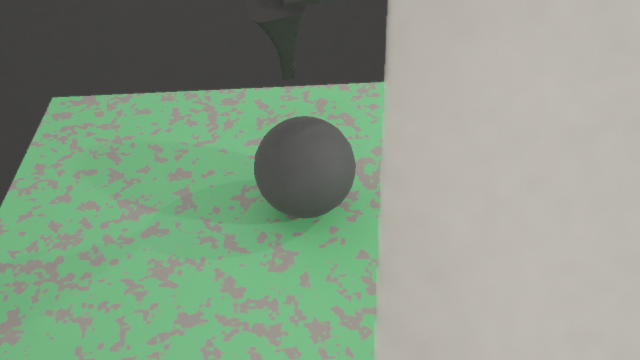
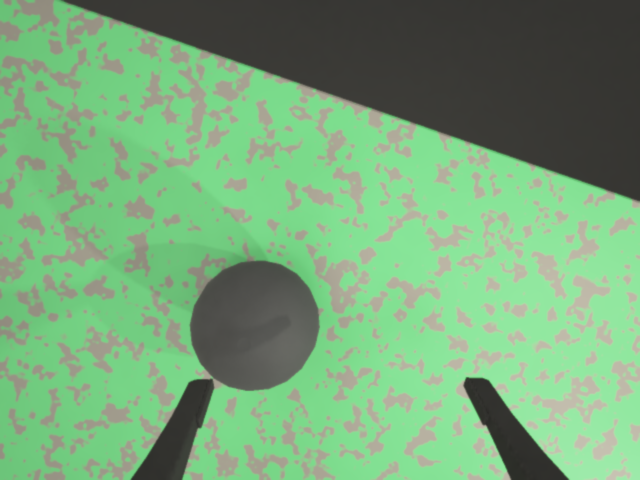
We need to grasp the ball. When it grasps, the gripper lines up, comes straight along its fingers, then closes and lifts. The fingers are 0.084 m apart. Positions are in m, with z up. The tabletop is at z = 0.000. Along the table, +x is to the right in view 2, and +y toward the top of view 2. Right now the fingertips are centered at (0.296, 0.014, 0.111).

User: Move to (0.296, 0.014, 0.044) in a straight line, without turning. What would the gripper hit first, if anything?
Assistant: The ball
